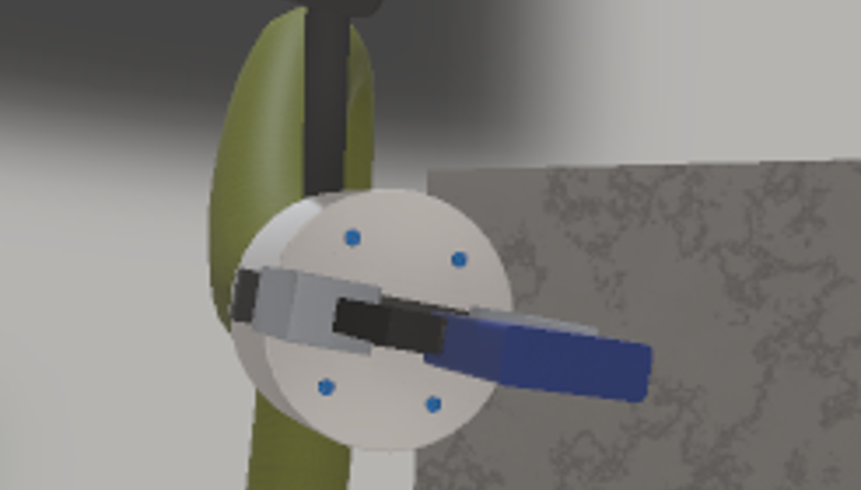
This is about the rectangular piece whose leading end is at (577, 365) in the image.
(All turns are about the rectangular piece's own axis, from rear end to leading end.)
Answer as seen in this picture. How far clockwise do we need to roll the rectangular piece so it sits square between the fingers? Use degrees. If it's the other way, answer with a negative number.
+2

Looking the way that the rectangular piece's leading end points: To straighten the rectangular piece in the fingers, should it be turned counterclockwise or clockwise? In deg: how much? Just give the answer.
2 degrees counterclockwise
